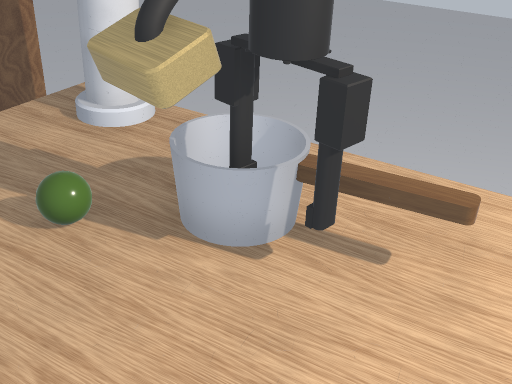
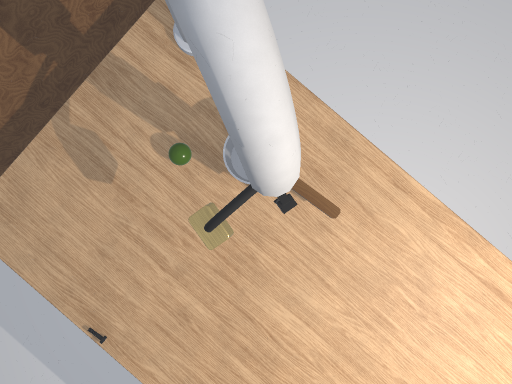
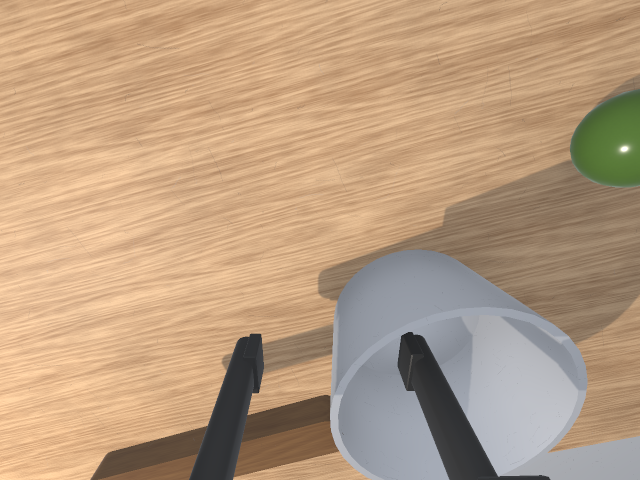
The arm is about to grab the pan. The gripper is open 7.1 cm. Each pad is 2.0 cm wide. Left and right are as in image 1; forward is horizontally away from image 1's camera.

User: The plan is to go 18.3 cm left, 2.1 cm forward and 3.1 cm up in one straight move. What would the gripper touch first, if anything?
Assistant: The pan
